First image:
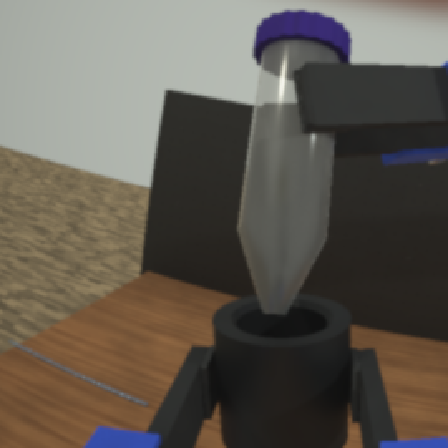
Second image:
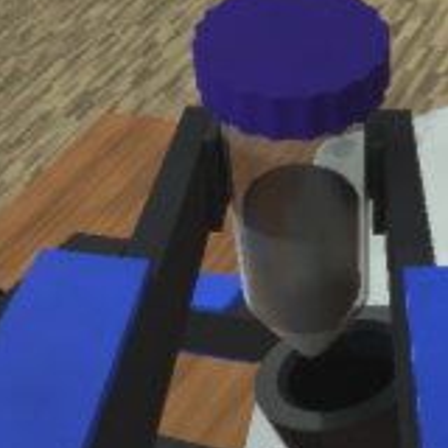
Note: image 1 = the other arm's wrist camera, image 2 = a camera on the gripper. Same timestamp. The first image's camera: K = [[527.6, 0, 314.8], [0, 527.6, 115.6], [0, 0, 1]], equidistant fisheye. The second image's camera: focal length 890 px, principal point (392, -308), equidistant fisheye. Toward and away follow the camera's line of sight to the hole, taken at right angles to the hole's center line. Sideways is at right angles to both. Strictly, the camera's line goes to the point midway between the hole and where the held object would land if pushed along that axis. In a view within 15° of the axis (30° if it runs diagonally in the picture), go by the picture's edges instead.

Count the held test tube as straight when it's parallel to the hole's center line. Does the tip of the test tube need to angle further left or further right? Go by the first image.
Further right
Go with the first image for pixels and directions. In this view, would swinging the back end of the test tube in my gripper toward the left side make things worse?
No
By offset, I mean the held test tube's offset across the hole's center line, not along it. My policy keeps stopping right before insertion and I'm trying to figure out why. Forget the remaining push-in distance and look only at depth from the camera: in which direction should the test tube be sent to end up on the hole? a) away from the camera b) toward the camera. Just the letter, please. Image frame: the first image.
a
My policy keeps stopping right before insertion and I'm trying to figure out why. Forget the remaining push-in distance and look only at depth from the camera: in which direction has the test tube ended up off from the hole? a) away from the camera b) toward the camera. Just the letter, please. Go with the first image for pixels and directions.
b
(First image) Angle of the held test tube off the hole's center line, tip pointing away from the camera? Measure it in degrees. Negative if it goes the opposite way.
-24
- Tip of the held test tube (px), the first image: (273, 313)
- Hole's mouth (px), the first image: (282, 316)
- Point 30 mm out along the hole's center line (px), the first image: (280, 228)
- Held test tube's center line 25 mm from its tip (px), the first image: (281, 235)
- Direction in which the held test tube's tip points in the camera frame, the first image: [-0.09, 0.92, -0.39]
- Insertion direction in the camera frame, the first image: [0.00, 1.00, 0.02]
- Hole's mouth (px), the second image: (341, 364)
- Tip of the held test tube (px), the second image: (311, 345)
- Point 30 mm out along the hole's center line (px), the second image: (292, 276)
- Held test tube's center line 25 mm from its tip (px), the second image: (306, 286)
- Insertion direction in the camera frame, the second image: [0.34, 0.94, 0.00]
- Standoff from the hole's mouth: 4.2 mm
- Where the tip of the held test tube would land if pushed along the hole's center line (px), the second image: (317, 356)
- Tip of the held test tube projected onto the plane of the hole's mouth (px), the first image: (274, 326)
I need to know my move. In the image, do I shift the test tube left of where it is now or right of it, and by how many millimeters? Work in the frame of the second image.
Right of it, 4.1 mm
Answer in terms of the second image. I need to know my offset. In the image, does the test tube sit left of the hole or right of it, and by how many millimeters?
Left of it, 4.1 mm
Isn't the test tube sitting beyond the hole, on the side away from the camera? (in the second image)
Yes
